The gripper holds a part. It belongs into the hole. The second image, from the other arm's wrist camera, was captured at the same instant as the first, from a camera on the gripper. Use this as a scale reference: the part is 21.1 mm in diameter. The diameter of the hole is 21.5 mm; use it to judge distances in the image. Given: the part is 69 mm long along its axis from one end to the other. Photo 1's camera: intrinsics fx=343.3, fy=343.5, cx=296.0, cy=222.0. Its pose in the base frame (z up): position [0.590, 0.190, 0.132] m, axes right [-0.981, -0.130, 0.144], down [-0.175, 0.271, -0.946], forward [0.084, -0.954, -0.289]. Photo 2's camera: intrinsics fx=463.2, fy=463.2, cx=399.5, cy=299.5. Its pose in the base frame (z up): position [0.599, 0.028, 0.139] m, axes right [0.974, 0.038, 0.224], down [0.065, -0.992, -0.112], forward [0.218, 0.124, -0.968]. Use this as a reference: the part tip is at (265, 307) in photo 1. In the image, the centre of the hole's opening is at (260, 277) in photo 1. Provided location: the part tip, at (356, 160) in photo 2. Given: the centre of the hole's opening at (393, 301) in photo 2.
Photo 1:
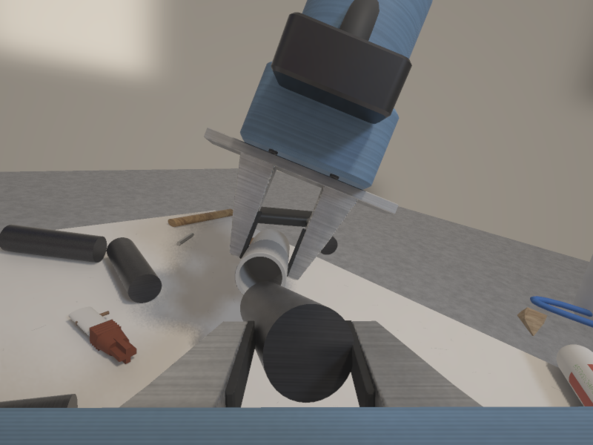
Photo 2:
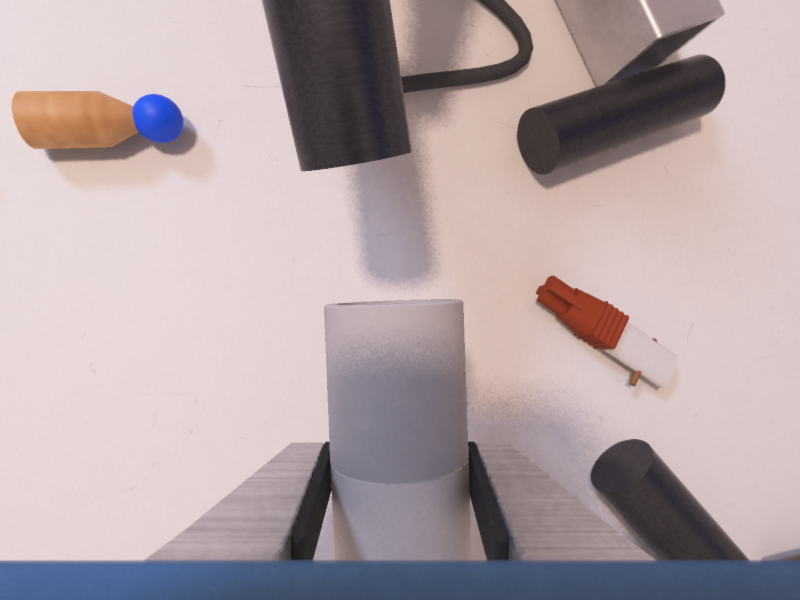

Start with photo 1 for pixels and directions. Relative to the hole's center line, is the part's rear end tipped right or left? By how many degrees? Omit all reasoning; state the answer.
Right, 9°
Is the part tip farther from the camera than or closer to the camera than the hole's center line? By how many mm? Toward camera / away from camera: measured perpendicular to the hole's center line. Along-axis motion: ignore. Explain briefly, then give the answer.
Photo 1: tip at (265, 307), hole at (260, 277)
Photo 2: tip at (356, 160), hole at (393, 301)
Let g be the gap along the axis, d the offset away from photo 1's camera, and s the offset to the right in photo 1
s ≈ 5.8 mm
In photo 1 it looks 10.8 mm out along the axis: 0.34 g + 0.94 d - 0.05 s = 10.8
In photo 2 it looks 26.7 mm out along the axis: 1.0 g + 0.03 d = 26.7
Solving: g = 26.6 mm, d = 2.2 mm
So: Farther, 2.2 mm
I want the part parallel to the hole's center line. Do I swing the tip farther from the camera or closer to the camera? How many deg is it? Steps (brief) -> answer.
Tip at (265, 307)
50 mm back along its center line: (291, 333)
If it were straight, that would be at (248, 382)
The difference has a component of 52.0 px closer to the camera
At about 3.37 px/mm, that's 52.0 / 3.37 = 15.4 mm
Its rear end leans asin(15.4 / 50) = 18° that way, so its tip points farther from the camera
So: Closer, 18°
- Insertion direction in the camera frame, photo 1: [0.01, -0.17, 0.99]
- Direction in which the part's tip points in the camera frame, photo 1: [-0.23, 0.09, 0.97]
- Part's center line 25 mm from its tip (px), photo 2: (328, 8)
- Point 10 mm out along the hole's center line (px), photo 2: (391, 247)
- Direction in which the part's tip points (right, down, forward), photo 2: [0.16, 0.92, 0.35]
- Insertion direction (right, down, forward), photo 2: [0.04, 1.00, 0.02]
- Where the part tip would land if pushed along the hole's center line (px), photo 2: (361, 302)
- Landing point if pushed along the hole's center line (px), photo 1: (270, 284)
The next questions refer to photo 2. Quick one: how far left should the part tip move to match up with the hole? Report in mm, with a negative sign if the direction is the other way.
-5.9
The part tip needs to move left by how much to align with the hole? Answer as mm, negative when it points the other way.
-5.9
